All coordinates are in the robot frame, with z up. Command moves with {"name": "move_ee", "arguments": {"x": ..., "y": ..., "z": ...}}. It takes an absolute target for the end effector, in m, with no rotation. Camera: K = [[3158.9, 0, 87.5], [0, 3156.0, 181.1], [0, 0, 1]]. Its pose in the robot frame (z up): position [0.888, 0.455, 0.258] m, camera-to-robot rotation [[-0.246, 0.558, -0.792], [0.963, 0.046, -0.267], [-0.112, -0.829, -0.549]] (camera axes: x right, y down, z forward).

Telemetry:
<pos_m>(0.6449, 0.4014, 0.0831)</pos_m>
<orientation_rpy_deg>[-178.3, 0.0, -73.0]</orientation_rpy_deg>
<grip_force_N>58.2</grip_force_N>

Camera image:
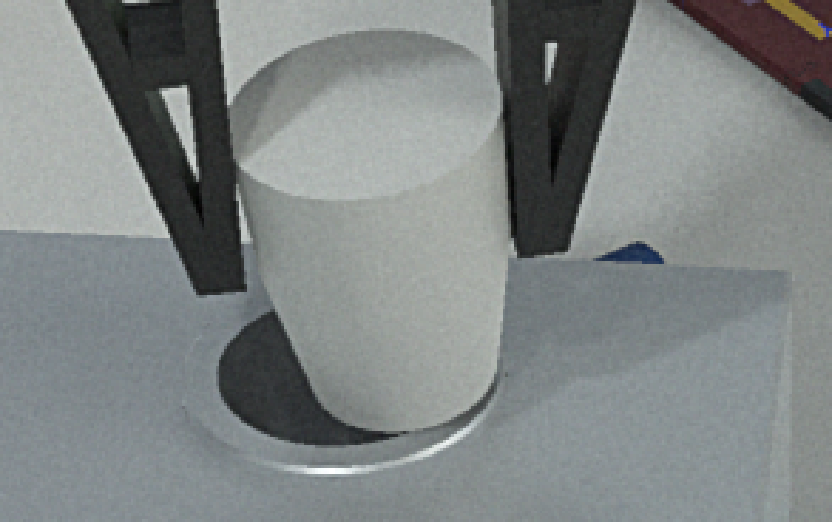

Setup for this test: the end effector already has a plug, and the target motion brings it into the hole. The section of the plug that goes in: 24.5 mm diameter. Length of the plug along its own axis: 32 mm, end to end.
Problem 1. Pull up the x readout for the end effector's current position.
0.6449
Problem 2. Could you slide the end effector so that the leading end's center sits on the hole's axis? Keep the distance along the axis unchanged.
{"name": "move_ee", "arguments": {"x": 0.6440, "y": 0.3949, "z": 0.0831}}
